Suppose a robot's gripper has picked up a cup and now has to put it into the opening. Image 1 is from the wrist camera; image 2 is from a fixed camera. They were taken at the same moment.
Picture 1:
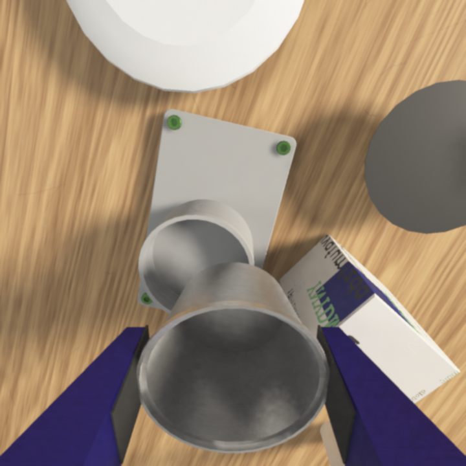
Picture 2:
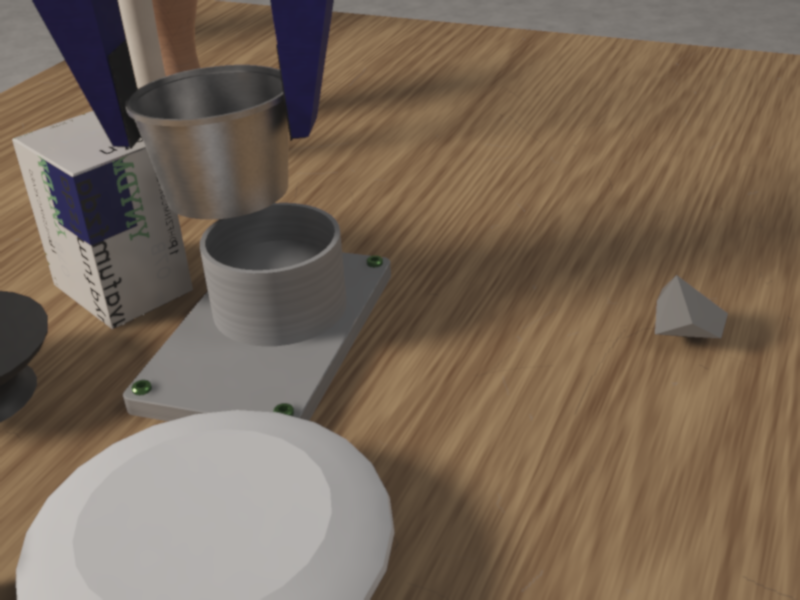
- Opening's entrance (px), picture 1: [196, 271]
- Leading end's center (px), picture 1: [233, 310]
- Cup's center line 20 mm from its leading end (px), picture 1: [233, 344]
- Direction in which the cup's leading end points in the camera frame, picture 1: [0.00, -0.36, 0.93]
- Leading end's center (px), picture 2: [228, 192]
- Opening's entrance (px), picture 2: [270, 235]
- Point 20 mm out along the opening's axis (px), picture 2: [263, 185]
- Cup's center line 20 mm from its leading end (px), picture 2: [218, 140]
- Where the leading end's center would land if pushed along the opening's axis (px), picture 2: [232, 219]
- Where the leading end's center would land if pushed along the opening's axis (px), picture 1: [234, 297]
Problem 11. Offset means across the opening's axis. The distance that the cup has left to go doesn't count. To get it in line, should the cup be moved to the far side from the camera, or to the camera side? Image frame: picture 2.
To the camera side, 16 mm.
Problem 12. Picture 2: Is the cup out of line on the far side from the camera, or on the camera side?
On the far side from the camera, 16 mm.
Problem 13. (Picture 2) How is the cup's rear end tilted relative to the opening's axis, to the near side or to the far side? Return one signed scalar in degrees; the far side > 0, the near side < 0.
4
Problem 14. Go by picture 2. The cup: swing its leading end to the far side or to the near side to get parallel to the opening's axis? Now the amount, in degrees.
4° to the far side
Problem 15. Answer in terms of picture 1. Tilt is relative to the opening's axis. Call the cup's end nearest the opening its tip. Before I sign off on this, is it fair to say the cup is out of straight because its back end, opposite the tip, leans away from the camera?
Yes
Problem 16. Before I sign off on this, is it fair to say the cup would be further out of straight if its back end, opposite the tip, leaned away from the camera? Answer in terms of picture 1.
Yes
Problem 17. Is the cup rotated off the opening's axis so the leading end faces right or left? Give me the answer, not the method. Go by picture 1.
Left
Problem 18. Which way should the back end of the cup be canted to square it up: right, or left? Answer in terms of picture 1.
It should be canted left.
